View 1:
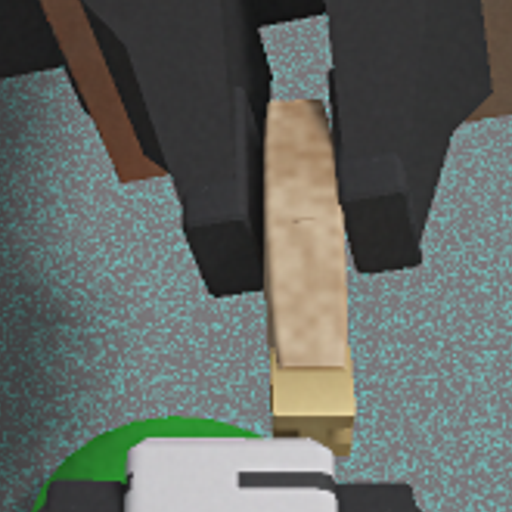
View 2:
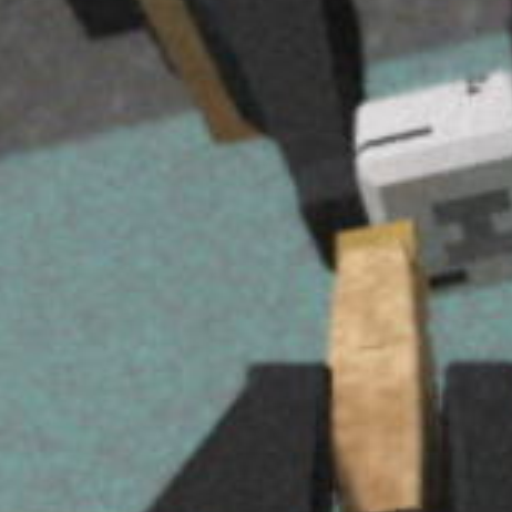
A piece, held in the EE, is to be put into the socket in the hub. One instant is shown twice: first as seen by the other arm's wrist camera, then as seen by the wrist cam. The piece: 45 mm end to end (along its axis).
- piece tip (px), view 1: (313, 436)
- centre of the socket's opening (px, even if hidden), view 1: (210, 480)
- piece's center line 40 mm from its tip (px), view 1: (296, 155)
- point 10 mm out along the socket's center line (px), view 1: (210, 398)
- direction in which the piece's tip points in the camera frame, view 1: [-0.03, 0.77, -0.64]
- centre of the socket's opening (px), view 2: (477, 228)
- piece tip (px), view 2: (382, 255)
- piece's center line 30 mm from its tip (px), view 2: (388, 437)
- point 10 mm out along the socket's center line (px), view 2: (484, 279)
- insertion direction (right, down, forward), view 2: [0.00, -0.49, 0.87]
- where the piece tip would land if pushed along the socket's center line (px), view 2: (382, 235)
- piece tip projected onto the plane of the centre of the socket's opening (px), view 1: (315, 472)

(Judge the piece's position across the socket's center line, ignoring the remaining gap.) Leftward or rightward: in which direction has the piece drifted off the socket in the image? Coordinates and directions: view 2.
Leftward

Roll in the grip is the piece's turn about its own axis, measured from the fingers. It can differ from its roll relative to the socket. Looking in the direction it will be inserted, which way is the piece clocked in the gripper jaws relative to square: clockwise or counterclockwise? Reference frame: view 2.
Counterclockwise

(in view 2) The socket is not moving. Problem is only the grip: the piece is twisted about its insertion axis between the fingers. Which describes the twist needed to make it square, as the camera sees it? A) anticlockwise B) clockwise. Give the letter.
B

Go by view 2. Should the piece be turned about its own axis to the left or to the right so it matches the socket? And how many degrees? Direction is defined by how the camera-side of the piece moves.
left, 2°

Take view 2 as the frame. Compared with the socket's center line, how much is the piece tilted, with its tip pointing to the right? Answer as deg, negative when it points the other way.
0
